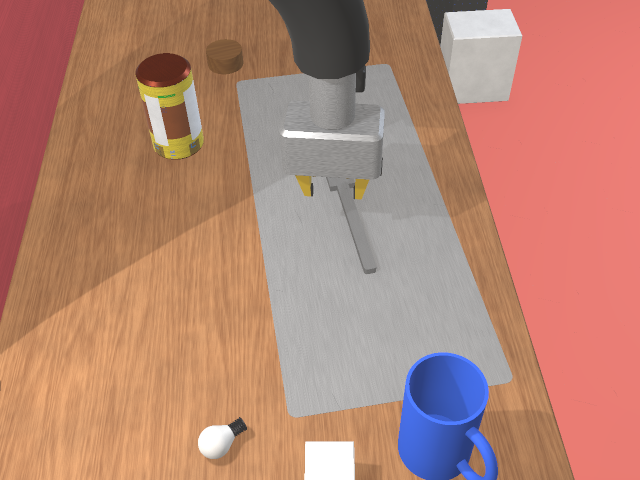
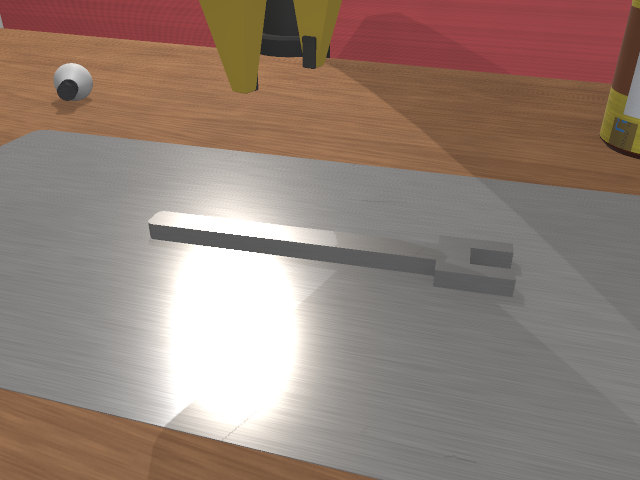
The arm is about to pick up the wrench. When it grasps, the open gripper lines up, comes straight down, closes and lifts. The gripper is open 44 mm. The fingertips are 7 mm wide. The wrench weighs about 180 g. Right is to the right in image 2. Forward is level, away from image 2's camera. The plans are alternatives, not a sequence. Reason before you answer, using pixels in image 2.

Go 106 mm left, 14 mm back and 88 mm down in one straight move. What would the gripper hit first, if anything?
Path of the gripper's tip: (282, 78) to (76, 258)
Height above the table: 72 mm to -16 mm
After 114 mm, a finger hits the table at (75, 249).
Answer: The table

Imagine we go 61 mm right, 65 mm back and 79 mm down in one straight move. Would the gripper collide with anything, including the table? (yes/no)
Path of the gripper's tip: (282, 78) to (423, 305)
Height above the table: 72 mm to -8 mm
After 103 mm, a finger hits the wrench at (440, 235).
Answer: yes

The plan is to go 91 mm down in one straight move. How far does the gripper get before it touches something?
Path of the gripper's tip: (282, 78) to (286, 251)
Height above the table: 72 mm to -19 mm
After 64 mm, a finger hits the wrench at (262, 224).
Answer: About 64 mm

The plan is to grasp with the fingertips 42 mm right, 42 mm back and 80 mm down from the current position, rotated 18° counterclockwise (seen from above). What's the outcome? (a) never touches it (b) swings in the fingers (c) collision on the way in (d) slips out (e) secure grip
Open fingertips: (365, 304) and (380, 253)
Their height above the table: -8 mm
Way in: a finger hits the table at (372, 290).
Answer: c

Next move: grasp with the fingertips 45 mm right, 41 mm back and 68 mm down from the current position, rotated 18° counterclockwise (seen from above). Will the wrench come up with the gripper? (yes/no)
Open fingertips: (372, 279) and (386, 230)
Their height above the table: 4 mm
Way in: clear.
The fingers overlap it by 4 mm from their tips.
Width at the pads: 13 mm
Once gripped, the pads press on it head-on.
Weight: about 180 g
Center of mass: (338, 247), 19 mm horizontally from the middle of where it's gripped
The pads can hold that.
Answer: yes

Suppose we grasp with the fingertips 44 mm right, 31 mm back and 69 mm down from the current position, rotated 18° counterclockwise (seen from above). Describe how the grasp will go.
Open fingertips: (369, 268) and (383, 223)
Their height above the table: 2 mm
Way in: clear.
The fingers overlap it by 6 mm from their tips.
Width at the pads: 14 mm
Once gripped, the pads press on it head-on.
Weight: about 180 g
Center of mass: (338, 247), 16 mm horizontally from the middle of where it's gripped
The pads can hold that.
Answer: It's held firmly, and lifts cleanly.
